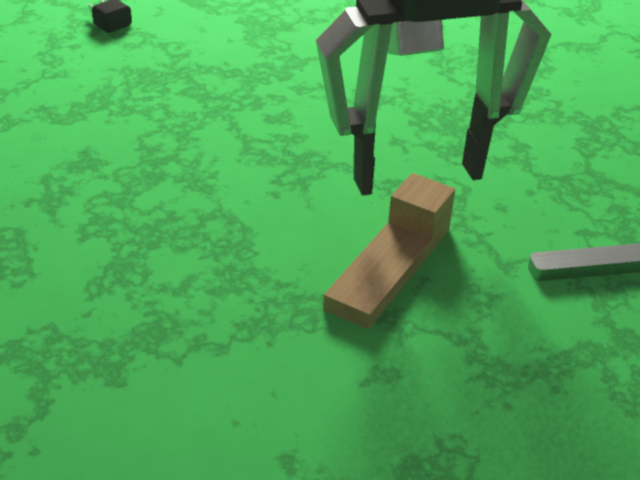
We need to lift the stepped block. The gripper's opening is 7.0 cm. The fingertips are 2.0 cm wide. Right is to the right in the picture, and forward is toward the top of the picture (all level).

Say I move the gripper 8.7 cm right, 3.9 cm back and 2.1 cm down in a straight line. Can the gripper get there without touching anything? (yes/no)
no
